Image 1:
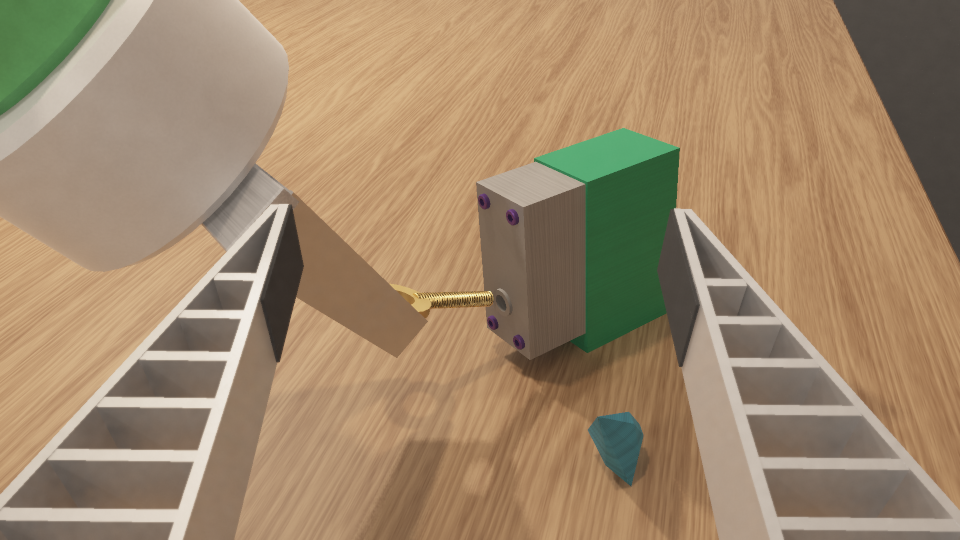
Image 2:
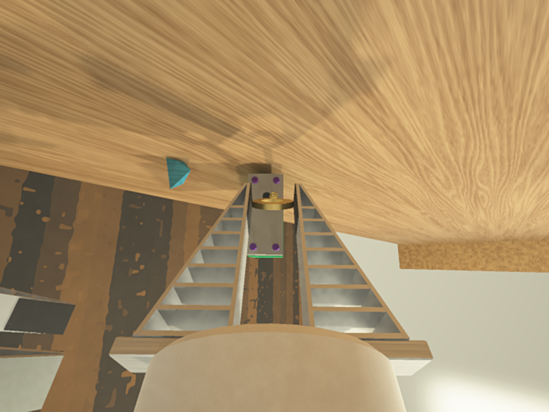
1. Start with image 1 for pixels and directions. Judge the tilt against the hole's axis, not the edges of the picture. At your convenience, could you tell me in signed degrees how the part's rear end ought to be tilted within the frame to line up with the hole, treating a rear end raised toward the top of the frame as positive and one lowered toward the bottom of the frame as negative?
-16°
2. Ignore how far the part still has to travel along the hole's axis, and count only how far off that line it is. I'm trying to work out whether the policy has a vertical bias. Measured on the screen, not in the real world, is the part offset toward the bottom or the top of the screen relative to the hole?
Top
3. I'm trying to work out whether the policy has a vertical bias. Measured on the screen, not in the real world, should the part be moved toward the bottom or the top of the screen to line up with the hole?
Bottom
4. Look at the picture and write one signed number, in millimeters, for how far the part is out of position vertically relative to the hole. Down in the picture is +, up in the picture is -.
-3 mm
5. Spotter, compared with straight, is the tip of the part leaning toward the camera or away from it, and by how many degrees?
Away from the camera, 14°
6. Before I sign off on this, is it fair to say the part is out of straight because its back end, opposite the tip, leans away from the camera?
No
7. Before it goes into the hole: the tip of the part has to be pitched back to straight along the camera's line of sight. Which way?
Toward the lens
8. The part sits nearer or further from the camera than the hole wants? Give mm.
Further, 4 mm.
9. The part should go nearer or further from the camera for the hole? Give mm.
Nearer, 4 mm.
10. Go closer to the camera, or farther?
Closer.
